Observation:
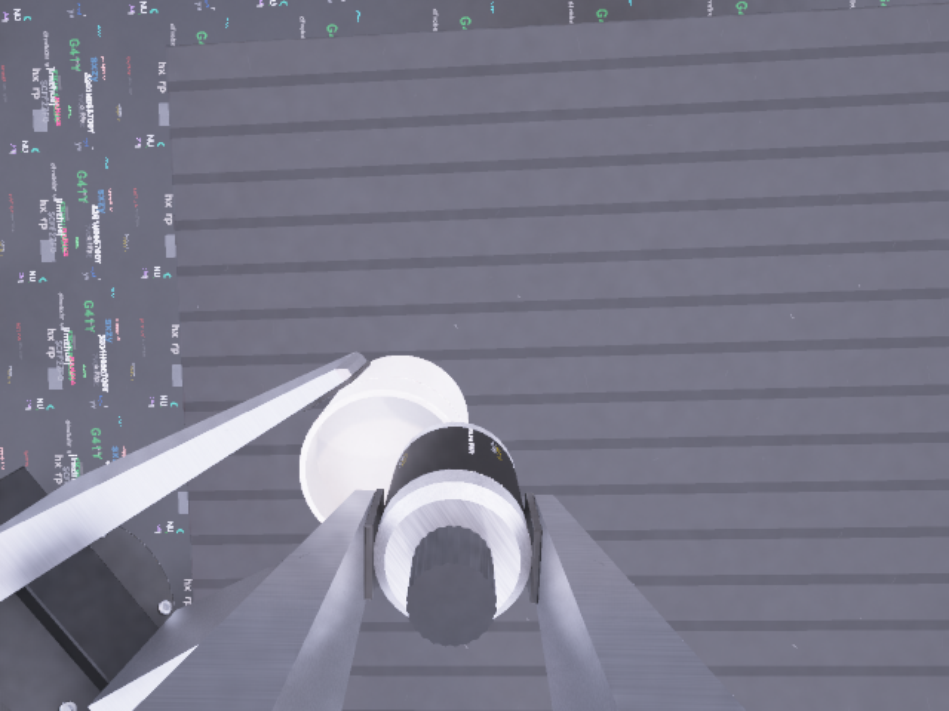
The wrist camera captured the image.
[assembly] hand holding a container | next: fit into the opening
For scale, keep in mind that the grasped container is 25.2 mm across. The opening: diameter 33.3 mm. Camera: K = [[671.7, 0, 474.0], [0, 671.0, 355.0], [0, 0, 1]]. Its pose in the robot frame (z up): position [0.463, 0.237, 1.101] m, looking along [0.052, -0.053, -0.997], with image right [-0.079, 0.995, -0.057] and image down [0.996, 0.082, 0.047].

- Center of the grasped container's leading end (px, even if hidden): (455, 476)
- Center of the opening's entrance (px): (384, 472)
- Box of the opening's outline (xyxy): [305, 396, 463, 545]
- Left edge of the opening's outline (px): (305, 459)
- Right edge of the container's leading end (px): (504, 484)
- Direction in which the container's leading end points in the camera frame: [-0.02, -0.18, 0.98]
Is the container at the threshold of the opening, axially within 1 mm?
Yes
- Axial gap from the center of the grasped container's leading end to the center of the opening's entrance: 0.2 mm
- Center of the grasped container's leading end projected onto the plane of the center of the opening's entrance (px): (455, 476)
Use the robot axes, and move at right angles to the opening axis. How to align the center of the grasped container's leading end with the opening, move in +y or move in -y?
-y
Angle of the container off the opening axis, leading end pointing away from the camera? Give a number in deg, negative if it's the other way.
0
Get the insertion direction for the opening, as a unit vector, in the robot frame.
[-0.13, -0.08, -0.99]
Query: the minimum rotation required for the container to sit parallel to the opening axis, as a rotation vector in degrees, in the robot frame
[0, 0, 0]
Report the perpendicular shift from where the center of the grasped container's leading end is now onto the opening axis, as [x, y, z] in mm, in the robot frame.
[0.3, -14.8, 1.2]
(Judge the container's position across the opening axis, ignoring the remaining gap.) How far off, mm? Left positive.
-14.8 mm
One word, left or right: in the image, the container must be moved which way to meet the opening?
left
